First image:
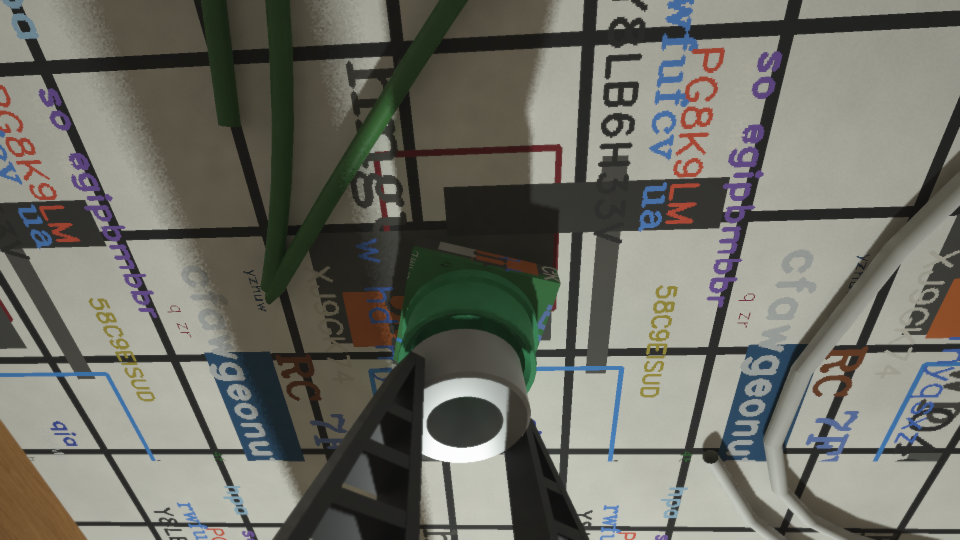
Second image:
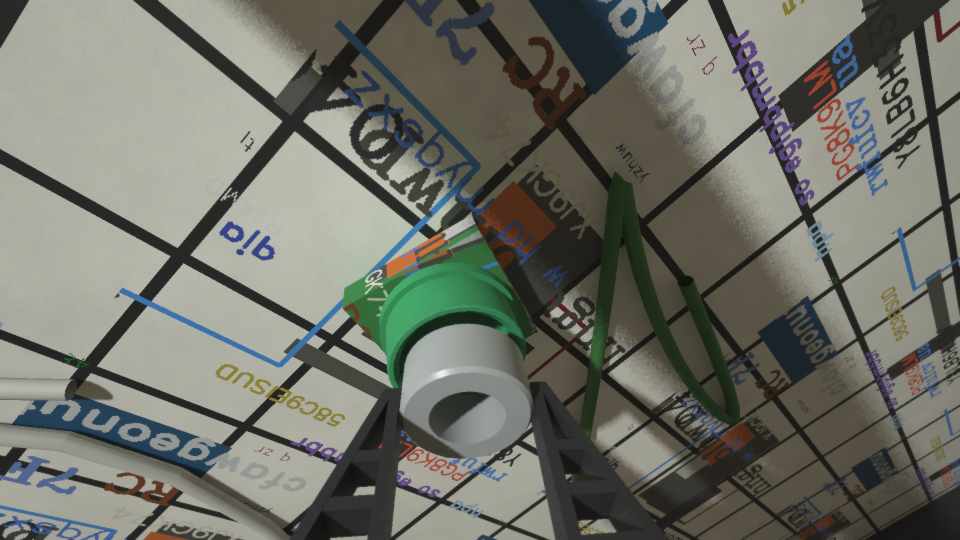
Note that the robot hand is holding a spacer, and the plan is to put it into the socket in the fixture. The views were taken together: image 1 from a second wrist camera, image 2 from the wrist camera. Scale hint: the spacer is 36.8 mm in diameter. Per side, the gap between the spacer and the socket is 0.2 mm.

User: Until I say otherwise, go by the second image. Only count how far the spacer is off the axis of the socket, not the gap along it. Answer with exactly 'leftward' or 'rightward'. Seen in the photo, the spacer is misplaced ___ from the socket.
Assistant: rightward
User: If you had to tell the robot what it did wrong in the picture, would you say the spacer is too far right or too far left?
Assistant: I'd say it's too far right.
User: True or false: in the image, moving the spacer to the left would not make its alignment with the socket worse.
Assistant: True
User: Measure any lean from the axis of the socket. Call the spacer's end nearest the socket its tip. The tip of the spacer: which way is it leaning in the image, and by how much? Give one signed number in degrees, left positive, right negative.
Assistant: -8°
